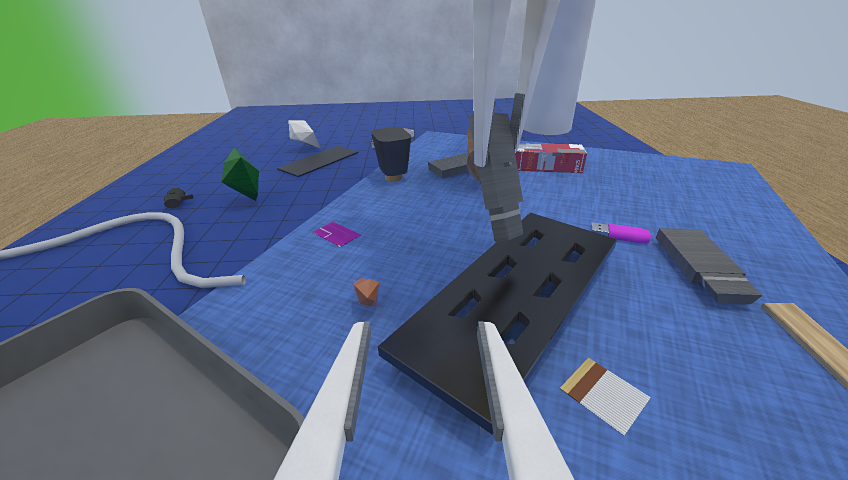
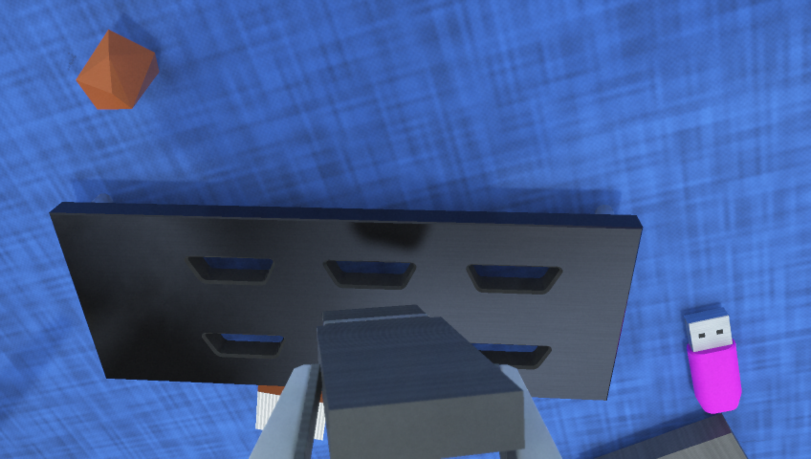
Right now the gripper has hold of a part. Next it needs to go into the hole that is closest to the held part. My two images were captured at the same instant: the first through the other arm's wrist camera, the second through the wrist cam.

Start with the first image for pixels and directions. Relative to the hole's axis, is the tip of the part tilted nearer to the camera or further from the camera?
nearer
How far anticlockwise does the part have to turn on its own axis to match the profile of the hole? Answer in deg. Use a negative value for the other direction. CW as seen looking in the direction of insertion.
0.0
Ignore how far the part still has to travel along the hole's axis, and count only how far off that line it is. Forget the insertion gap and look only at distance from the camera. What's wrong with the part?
Too far from the camera.
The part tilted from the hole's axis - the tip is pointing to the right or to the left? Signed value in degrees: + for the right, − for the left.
16.6
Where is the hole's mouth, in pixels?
(504, 267)
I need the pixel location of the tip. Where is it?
(510, 237)
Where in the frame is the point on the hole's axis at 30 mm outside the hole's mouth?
(509, 224)
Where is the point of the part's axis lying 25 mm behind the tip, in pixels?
(503, 194)
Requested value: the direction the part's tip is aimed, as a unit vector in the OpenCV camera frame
[0.20, 0.98, 0.09]
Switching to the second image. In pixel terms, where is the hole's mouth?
(369, 275)
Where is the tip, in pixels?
(370, 322)
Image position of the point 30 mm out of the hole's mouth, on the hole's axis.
(354, 344)
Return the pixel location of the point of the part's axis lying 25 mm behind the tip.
(384, 347)
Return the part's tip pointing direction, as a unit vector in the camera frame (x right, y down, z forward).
[-0.18, -0.07, 0.98]
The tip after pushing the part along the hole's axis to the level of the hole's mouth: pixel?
(379, 277)
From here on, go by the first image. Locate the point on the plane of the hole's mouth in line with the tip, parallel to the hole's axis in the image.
(507, 265)
